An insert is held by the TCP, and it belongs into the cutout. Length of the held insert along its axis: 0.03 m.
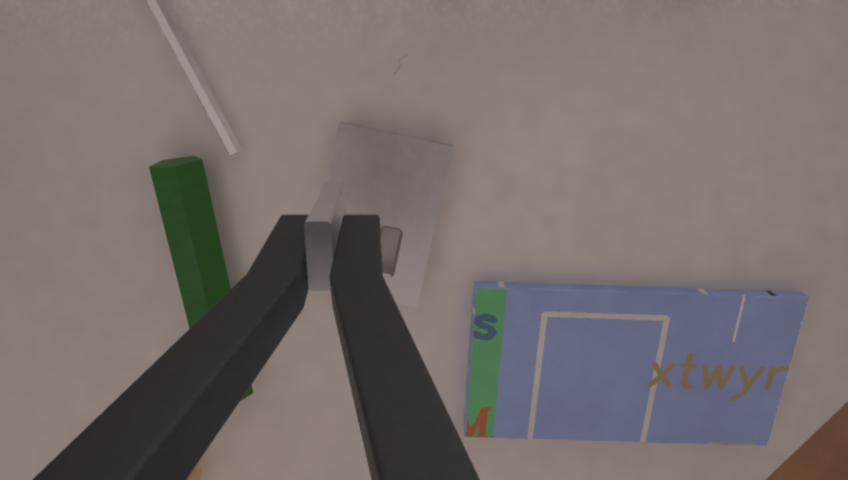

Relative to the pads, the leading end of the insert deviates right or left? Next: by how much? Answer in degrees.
Left, 2.1°
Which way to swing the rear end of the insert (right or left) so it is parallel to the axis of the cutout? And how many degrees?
Left, 2.0°
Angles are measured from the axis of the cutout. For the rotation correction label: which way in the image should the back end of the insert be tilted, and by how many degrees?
Left, 2.0°
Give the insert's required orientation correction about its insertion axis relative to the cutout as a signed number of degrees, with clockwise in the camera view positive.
11.9°
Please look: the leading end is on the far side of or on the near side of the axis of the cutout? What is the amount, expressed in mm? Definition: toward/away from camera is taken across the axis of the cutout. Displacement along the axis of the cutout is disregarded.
Near side, 17.8 mm
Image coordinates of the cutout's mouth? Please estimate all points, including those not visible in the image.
[387, 252]
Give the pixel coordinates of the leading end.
[335, 211]
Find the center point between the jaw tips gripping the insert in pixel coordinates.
[331, 232]
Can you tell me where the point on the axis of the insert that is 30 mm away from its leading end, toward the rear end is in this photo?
[319, 256]
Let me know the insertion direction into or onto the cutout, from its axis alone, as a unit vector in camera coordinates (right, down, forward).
[0.00, -0.34, 0.94]
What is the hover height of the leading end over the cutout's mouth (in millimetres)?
29.3 mm
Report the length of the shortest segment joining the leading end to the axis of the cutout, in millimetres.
24.2 mm
